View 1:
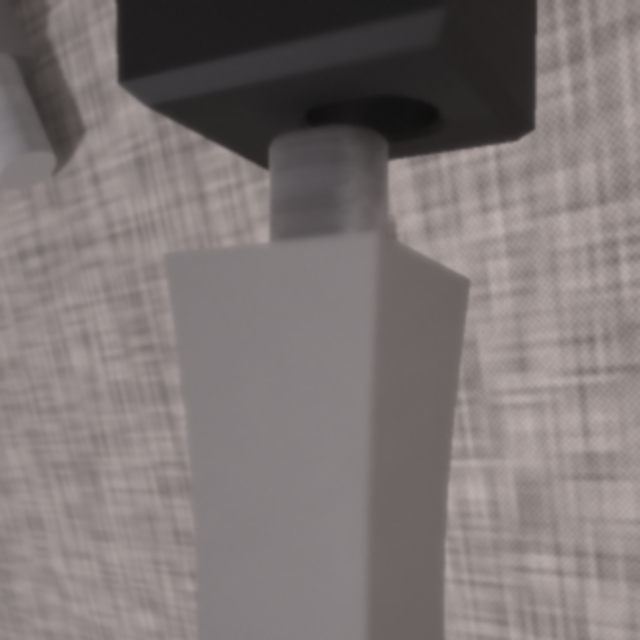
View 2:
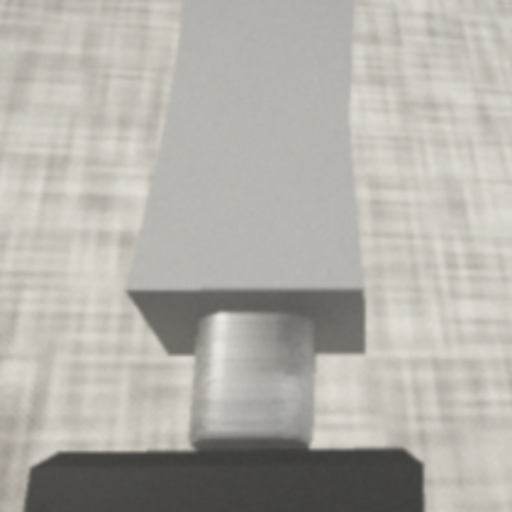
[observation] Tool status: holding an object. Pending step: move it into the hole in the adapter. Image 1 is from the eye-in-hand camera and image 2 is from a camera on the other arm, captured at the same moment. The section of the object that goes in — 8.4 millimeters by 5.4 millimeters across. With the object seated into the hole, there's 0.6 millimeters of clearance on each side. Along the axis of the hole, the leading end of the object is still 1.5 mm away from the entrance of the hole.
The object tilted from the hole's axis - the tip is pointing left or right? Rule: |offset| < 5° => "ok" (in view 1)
ok
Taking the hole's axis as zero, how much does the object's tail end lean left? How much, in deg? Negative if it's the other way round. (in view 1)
0.3
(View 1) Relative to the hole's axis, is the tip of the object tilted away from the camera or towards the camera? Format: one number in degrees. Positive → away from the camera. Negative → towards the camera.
-0.2
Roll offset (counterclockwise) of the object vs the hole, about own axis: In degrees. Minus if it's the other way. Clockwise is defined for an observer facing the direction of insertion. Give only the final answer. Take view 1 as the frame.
0.0
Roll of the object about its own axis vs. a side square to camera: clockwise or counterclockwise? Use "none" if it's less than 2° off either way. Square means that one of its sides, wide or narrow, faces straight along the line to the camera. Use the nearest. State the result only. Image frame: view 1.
counterclockwise
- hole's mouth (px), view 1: (371, 123)
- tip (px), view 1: (329, 143)
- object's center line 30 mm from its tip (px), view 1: (327, 576)
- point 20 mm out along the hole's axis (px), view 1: (371, 414)
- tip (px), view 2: (250, 445)
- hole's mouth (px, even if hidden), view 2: (215, 473)
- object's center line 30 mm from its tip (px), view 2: (270, 74)
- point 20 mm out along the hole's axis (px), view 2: (232, 207)
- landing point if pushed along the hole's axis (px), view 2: (249, 469)
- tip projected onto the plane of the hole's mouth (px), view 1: (328, 120)
